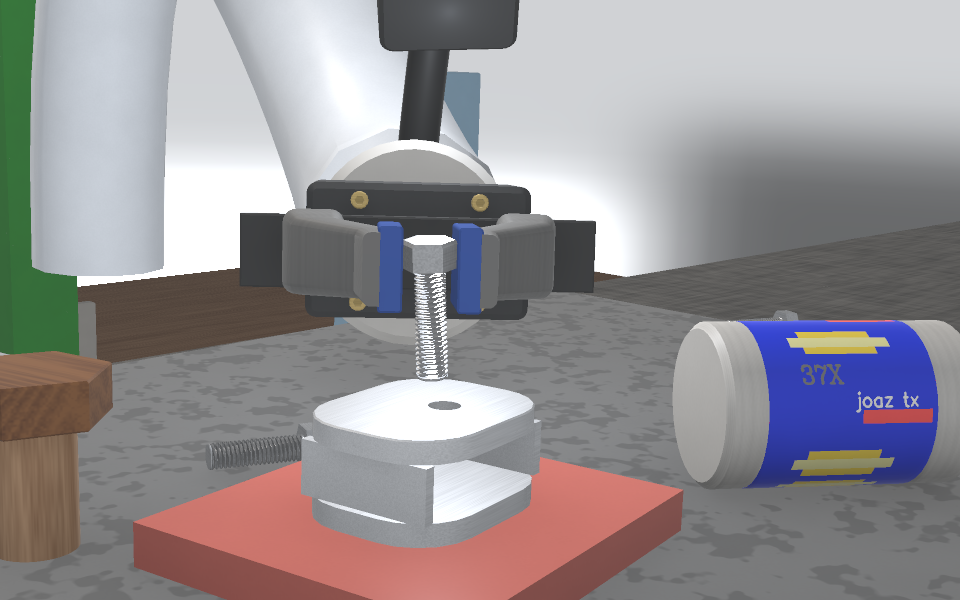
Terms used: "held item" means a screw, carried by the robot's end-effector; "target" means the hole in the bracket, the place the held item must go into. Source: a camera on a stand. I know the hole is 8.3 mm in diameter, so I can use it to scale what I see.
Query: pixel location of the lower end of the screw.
(432, 376)
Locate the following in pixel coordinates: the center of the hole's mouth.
(444, 405)
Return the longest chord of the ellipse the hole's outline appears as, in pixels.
33
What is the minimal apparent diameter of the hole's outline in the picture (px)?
9
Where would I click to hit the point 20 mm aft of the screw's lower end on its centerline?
(430, 299)
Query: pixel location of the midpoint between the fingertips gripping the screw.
(430, 270)
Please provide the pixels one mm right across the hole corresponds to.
4.0
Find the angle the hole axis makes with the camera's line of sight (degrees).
74
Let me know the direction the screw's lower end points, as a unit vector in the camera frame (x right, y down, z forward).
[0.01, 0.96, 0.27]
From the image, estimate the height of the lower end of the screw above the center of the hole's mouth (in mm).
6.7
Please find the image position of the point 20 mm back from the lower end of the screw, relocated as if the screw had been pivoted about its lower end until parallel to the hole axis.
(434, 298)
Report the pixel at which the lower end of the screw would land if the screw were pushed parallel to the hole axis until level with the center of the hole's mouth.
(431, 402)
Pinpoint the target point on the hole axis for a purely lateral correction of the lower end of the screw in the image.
(445, 379)
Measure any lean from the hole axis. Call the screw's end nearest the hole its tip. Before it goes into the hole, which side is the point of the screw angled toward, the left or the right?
It's angled toward the right.
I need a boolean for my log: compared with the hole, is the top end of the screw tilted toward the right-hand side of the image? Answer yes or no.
no
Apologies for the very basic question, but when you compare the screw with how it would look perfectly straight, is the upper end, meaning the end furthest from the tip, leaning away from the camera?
No
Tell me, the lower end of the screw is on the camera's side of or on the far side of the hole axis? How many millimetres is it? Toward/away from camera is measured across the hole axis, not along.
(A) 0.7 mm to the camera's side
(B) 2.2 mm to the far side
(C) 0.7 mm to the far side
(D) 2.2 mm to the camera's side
B
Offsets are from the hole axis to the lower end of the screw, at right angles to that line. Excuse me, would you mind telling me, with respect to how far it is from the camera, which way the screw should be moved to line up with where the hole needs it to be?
Nearer the camera
